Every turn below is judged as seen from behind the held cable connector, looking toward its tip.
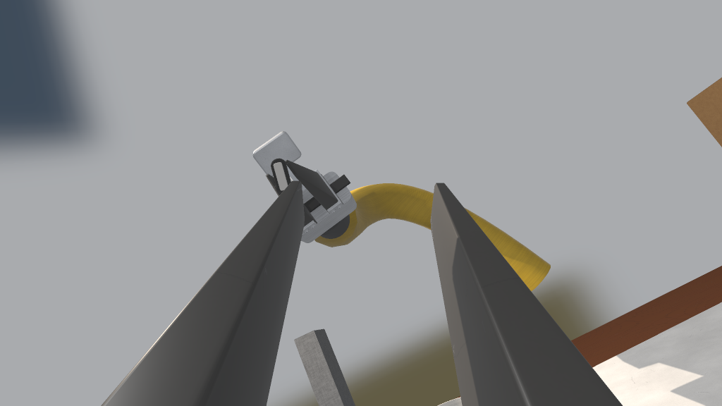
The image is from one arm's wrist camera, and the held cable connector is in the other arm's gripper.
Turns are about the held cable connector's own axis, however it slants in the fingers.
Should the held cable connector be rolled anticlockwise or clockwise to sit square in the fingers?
clockwise
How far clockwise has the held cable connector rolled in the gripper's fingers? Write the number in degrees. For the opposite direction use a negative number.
-22
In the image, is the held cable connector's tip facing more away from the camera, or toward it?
toward
